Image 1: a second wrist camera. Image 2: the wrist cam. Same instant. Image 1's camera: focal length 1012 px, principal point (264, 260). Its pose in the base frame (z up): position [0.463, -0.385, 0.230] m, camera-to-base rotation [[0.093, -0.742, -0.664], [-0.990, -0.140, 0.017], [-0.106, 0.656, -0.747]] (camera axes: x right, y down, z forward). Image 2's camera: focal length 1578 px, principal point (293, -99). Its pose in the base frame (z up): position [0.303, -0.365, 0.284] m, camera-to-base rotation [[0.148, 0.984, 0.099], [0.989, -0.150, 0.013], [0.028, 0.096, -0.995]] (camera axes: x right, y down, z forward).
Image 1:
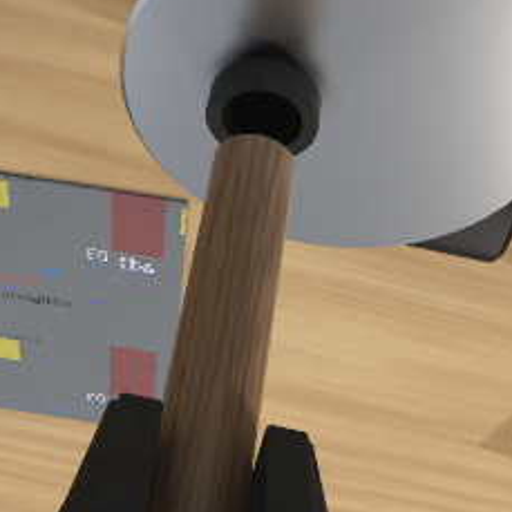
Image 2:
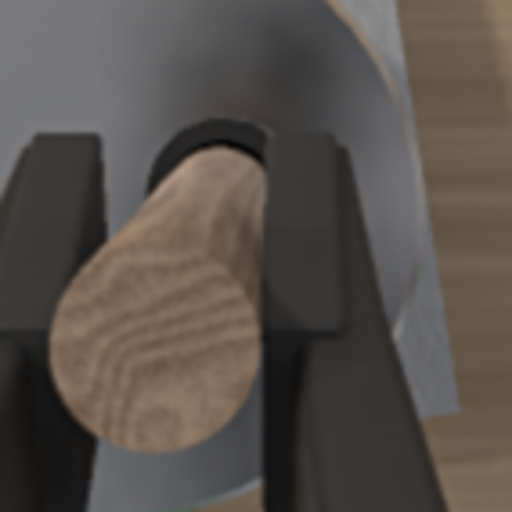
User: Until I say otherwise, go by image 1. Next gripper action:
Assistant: It's lined up and straight, so guide it straight in.
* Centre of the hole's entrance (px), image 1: (261, 121)
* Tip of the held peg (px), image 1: (254, 163)
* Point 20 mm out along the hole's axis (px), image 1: (247, 204)
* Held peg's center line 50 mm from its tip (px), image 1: (209, 417)
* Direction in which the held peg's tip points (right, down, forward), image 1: [0.12, -0.78, 0.61]
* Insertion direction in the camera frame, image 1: [0.12, -0.78, 0.61]
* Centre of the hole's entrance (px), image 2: (222, 195)
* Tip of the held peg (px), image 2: (219, 205)
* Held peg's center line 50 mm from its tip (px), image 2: (194, 259)
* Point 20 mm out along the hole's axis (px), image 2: (215, 211)
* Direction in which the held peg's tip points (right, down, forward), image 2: [0.00, 0.09, 1.00]
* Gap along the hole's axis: 0.0107 m
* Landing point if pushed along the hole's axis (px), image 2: (222, 196)
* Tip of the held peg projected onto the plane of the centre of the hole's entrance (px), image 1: (262, 120)
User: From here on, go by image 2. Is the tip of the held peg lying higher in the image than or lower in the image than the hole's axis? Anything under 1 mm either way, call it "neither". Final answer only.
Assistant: neither
